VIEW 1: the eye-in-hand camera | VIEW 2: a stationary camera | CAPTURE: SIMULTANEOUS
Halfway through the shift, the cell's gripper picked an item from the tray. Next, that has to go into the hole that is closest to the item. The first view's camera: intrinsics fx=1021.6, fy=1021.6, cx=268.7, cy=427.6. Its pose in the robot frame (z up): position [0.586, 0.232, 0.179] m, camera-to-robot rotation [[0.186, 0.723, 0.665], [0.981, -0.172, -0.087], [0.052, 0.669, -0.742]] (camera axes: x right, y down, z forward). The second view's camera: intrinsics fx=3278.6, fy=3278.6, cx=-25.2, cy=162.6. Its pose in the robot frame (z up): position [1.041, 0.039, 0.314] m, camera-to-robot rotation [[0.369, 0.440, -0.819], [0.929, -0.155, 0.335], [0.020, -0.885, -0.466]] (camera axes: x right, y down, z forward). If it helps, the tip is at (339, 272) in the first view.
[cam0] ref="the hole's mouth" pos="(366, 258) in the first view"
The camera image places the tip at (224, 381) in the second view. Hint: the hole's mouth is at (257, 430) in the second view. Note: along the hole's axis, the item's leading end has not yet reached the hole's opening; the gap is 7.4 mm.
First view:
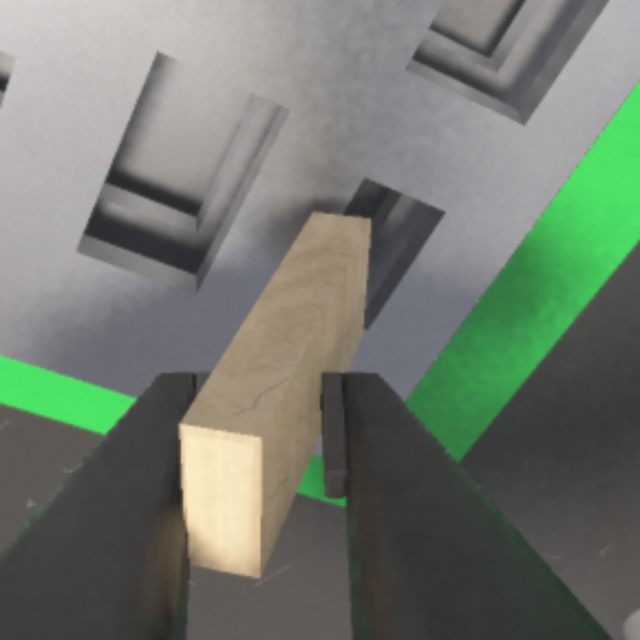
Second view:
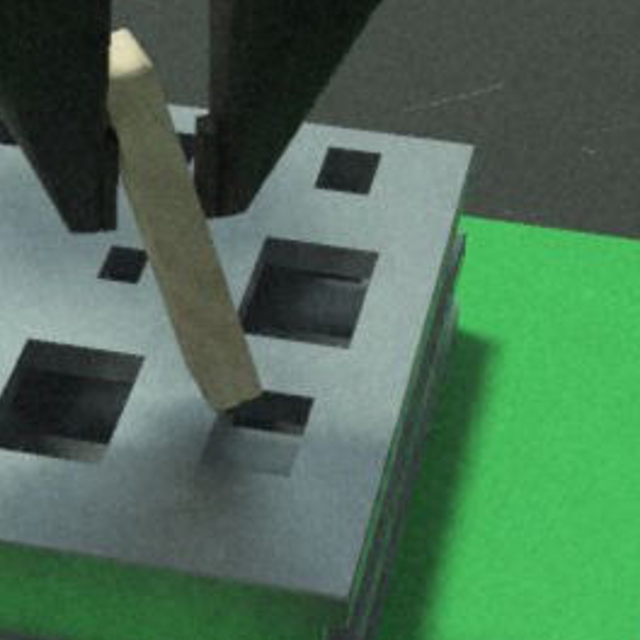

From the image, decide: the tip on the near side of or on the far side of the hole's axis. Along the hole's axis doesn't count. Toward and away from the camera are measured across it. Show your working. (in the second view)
The second view: tip at (224, 381), hole at (257, 430)
The first view: tip at (339, 272), hole at (366, 258)
Let g be the gap along the axis, d the offset away from the second view's camera, and s the offset to the right in the second view
s ≈ -5.4 mm
In the second view it looks 6.8 mm out along the axis: 0.85 g + 0.53 d = 6.8
In the first view it looks 1.1 mm out along the axis: 0.55 g - 0.71 d + 0.43 s = 1.1
Solving: g = 7.4 mm, d = 0.9 mm
=> far side
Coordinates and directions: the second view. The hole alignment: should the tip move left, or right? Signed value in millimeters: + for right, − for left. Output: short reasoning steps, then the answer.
Tip at (224, 381), hole at (257, 430)
Gap along the axis ≈ 7.4 mm
Pushed straight in, it lands at (222, 423)
Its miss has a component of 36.0 px left
Scale that way ≈ 6.69 px/mm
Offset = 36.0 / 6.69 = 5.4 mm
=> 5.4
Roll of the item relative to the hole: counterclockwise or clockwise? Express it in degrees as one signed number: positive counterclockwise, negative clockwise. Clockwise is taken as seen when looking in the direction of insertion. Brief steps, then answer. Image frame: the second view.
Across its tip, its midline runs from (203, 389) to (246, 373)
Matched to the hole, that would run from (203, 384) to (246, 377)
So it's rolled about 26° counterclockwise
=> 26
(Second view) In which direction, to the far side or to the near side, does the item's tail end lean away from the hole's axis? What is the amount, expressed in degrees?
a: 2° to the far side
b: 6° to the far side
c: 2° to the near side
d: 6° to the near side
a
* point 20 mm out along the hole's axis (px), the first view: (384, 339)
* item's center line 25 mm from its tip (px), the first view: (295, 358)
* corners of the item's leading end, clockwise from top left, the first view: (318, 215), (367, 221), (359, 327), (314, 320)
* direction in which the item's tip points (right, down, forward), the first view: [0.27, -0.54, 0.80]
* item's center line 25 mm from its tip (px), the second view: (175, 237)
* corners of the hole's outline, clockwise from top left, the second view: (227, 384), (315, 397), (289, 477), (198, 463)
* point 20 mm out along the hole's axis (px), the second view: (266, 314)
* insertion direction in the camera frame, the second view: [-0.02, 0.88, 0.47]
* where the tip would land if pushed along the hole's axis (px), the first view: (334, 244)
